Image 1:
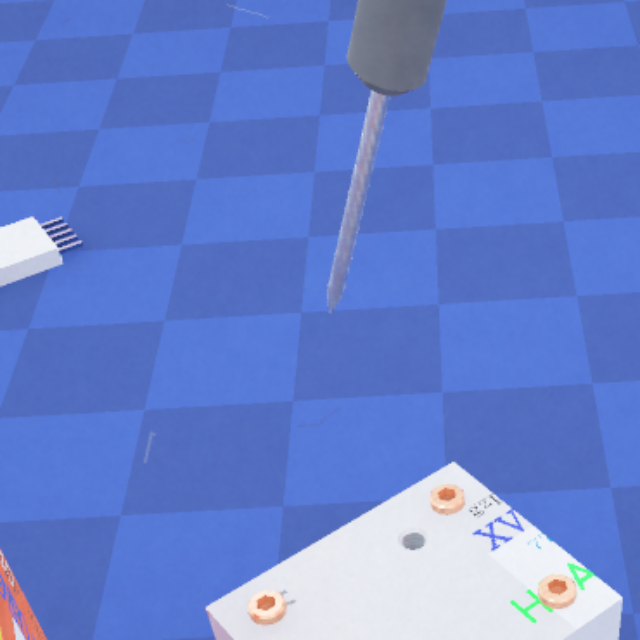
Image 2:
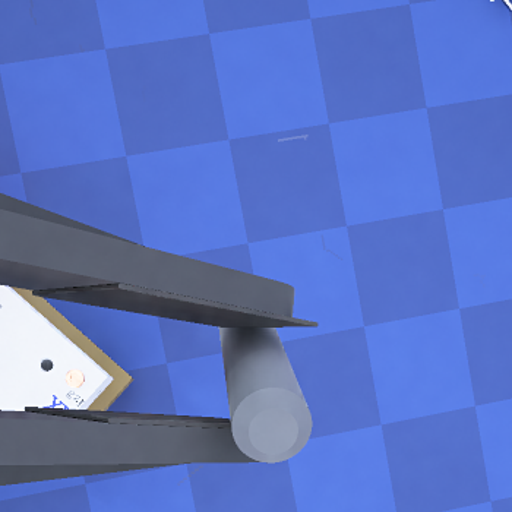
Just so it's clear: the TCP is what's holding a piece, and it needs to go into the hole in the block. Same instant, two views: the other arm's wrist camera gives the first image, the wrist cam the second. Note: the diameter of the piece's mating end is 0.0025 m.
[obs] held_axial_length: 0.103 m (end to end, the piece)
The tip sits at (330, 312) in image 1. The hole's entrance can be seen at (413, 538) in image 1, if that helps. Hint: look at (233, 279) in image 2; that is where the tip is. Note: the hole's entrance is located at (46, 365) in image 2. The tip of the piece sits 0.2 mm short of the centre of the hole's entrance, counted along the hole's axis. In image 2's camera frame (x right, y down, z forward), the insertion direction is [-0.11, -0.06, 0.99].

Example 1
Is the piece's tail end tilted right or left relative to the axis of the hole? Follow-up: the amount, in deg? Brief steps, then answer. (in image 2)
Tip at (233, 279)
50 mm back along its center line: (246, 328)
If it were straight, that would be at (261, 240)
The difference has a component of 13.6 px left
At about 5.33 px/mm, that's 13.6 / 5.33 = 2.6 mm
Its tail end leans asin(2.6 / 50) = 3° that way, so its tip points right
=> Left, 3°
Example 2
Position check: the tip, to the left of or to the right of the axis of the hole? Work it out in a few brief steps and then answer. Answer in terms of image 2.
Tip at (233, 279), hole at (46, 365)
Gap along the axis ≈ 0.2 mm
Pushed straight in, it lands at (233, 279)
Its miss has a component of 187.5 px right
Scale that way ≈ 4.08 px/mm
Offset = 187.5 / 4.08 = 46.0 mm
=> Right
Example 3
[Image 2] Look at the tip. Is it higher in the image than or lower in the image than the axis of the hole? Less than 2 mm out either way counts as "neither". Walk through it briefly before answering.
Tip at (233, 279), hole at (46, 365)
Gap along the axis ≈ 0.2 mm
Pushed straight in, it lands at (233, 279)
Its miss has a component of 87.2 px toward the top of the picture
Scale that way ≈ 4.08 px/mm
Offset = 87.2 / 4.08 = 21.4 mm
=> Higher
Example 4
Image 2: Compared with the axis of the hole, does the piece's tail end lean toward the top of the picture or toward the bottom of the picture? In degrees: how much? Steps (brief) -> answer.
Tip at (233, 279)
50 mm back along its center line: (246, 328)
If it were straight, that would be at (261, 240)
The difference has a component of 86.2 px toward the bottom of the picture
At about 5.43 px/mm, that's 86.2 / 5.43 = 15.9 mm
Its tail end leans asin(15.9 / 50) = 19° that way, so its tip points toward the top of the picture
=> Down, 19°
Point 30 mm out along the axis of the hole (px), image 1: (392, 342)
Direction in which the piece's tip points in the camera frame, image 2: [-0.05, -0.38, 0.93]
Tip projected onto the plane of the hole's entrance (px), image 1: (330, 313)
